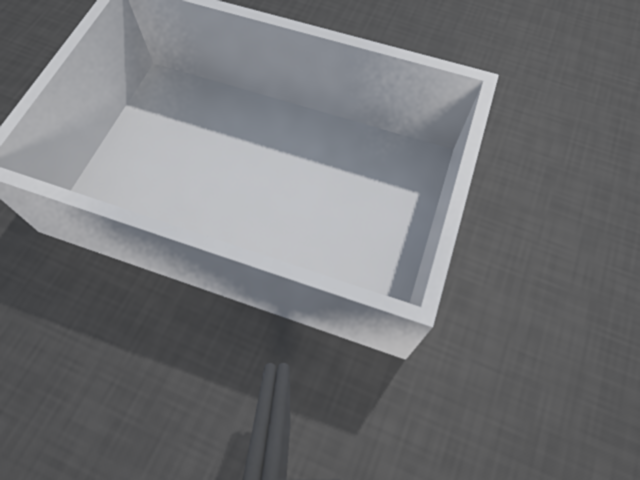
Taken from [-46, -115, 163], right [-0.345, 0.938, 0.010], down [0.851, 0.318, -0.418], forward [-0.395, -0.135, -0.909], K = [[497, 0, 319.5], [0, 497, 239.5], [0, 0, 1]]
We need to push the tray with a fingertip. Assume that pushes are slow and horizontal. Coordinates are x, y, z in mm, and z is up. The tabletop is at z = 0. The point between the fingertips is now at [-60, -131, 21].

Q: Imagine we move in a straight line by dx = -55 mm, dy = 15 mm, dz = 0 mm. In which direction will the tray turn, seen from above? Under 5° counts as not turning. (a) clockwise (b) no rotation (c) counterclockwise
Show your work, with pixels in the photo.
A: The push goes from [277, 396] to [389, 244].
In the photo, it goes mostly up.
The center of mass is at [256, 167]. Projected to the push's height, it's at [254, 157].
The push's line passes right of the center of mass.
Pushing up, right of the center of mass, turns it counterclockwise.
Answer: c

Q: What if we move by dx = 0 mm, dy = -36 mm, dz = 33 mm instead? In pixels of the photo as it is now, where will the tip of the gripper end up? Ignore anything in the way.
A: [117, 318]

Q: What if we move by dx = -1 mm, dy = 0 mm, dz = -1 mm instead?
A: [279, 393]
